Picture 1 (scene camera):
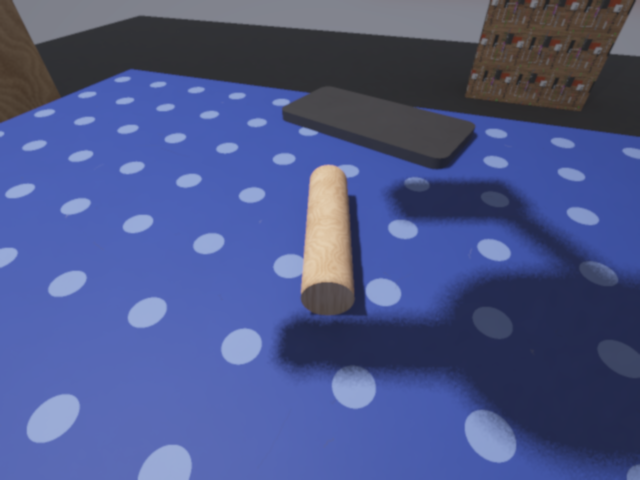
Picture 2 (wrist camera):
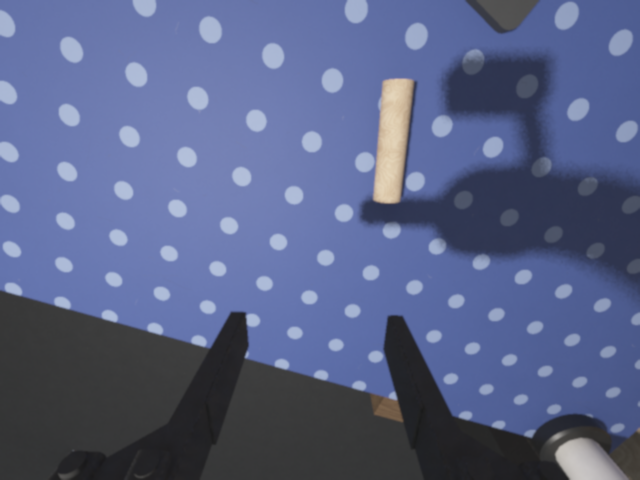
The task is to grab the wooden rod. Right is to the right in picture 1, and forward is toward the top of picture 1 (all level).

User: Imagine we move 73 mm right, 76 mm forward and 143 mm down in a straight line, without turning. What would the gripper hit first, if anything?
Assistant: Nothing
